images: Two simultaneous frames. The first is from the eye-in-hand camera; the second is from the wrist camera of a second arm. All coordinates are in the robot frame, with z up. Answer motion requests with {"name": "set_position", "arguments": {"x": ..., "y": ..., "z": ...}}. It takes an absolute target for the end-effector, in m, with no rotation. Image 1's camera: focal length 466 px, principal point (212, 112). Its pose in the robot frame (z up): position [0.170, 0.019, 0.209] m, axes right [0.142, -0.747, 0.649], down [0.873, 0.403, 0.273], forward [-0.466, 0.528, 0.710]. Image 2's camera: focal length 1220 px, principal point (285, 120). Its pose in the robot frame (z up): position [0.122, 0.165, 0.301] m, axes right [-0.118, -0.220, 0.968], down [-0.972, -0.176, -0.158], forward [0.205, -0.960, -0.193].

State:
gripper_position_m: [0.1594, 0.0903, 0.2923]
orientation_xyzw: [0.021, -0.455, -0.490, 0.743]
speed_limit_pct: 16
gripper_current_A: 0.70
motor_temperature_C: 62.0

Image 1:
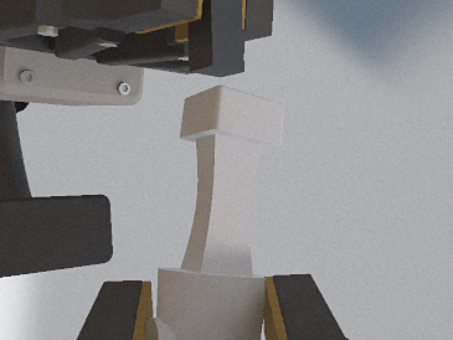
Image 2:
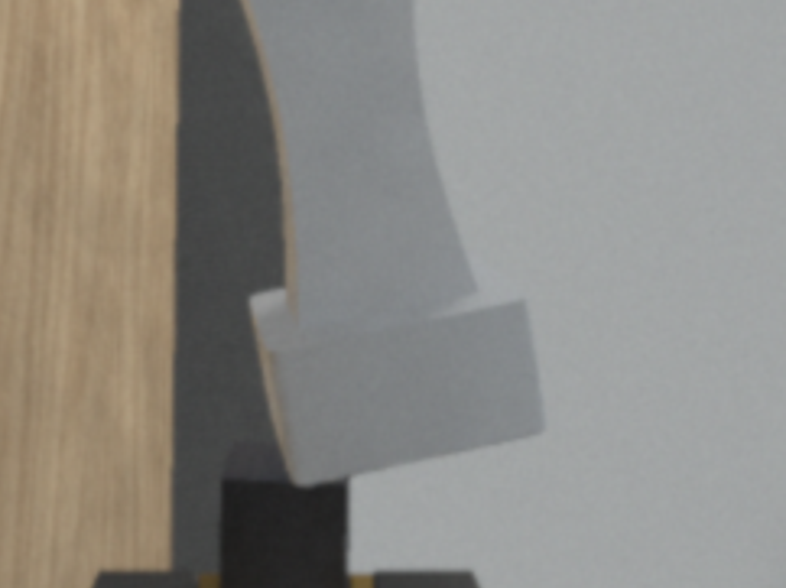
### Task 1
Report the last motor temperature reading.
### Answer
62.0 C

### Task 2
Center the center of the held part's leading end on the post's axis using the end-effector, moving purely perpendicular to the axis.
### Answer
{"name": "set_position", "arguments": {"x": 0.1620, "y": 0.0881, "z": 0.2835}}
